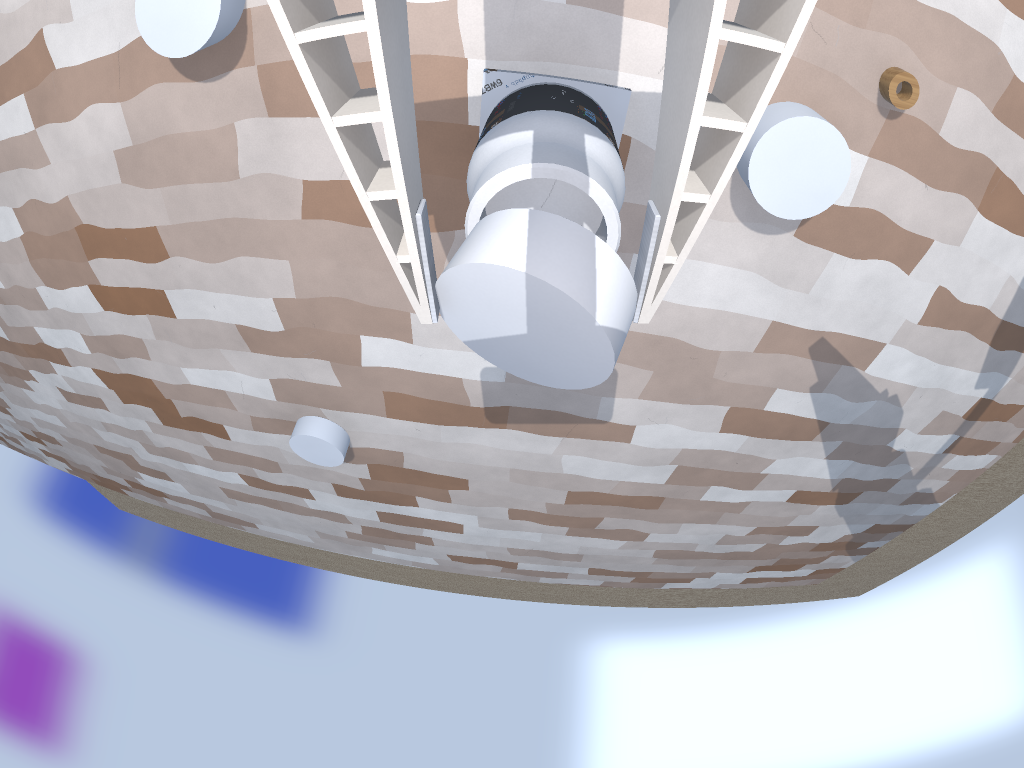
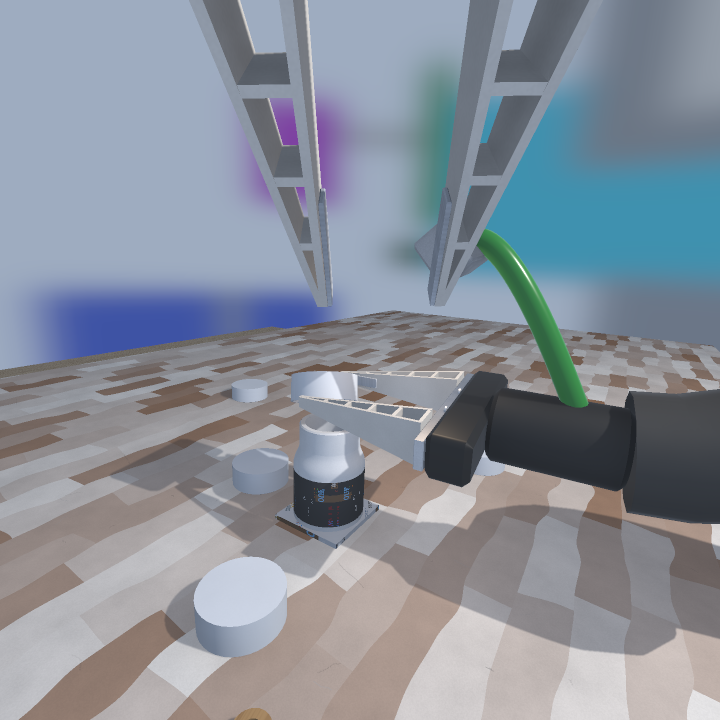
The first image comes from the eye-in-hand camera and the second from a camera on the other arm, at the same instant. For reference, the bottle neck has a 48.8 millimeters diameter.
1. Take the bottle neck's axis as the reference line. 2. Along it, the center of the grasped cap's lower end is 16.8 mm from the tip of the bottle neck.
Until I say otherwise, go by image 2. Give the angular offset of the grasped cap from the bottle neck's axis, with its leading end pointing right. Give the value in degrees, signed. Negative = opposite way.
0

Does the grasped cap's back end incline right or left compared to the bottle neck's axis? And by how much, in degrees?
0°

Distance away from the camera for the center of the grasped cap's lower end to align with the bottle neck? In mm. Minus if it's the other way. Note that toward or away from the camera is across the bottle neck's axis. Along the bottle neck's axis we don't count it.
0.3

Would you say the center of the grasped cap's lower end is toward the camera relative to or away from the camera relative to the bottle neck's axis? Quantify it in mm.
toward, 0.3 mm

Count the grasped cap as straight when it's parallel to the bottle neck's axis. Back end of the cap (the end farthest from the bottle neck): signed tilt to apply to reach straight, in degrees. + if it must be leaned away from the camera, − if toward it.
-24°
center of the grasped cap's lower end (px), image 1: (549, 279)
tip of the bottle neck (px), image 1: (542, 235)
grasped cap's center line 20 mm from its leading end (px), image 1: (521, 332)
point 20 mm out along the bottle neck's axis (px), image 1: (539, 274)
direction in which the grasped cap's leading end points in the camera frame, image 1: [0.42, -0.82, 0.39]
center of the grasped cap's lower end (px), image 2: (324, 401)
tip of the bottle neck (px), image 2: (330, 421)
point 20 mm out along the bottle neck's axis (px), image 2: (330, 397)
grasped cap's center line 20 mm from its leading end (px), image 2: (324, 376)
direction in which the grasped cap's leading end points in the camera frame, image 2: [0.00, 0.98, -0.17]
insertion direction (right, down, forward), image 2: [-0.04, 0.97, 0.24]
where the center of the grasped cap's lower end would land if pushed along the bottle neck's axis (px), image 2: (324, 421)
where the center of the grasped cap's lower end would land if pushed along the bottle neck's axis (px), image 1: (551, 247)
